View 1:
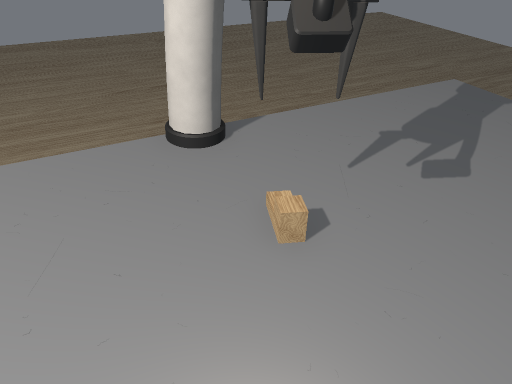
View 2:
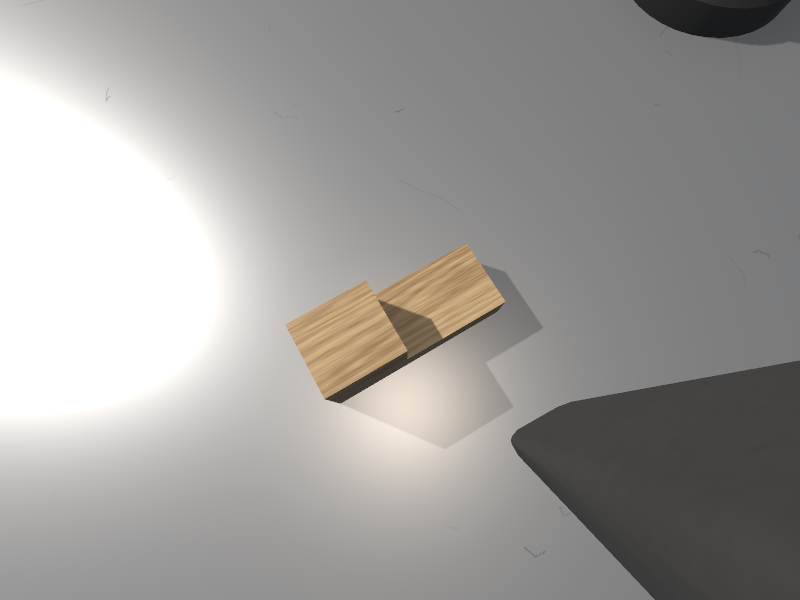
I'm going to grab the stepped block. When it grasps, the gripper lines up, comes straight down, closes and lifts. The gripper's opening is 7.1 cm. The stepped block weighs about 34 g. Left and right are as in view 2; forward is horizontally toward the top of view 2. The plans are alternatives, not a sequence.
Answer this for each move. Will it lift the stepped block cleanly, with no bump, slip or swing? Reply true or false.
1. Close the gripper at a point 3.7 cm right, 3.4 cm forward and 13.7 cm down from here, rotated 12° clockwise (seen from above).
false
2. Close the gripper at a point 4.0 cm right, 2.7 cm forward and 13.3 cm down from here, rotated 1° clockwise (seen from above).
false
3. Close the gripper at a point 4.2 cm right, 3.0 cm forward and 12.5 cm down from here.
false
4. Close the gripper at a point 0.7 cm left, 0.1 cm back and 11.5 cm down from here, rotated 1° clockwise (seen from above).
true
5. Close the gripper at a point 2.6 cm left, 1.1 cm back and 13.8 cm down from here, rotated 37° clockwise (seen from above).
false
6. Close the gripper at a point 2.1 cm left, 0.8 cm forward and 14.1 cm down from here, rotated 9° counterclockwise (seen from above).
true
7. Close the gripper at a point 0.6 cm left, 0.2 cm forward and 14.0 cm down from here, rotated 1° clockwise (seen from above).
true
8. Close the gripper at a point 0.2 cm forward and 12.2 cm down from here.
true
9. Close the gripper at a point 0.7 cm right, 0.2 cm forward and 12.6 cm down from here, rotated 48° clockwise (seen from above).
false
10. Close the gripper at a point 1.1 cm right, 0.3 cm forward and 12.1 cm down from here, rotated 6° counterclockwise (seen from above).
false
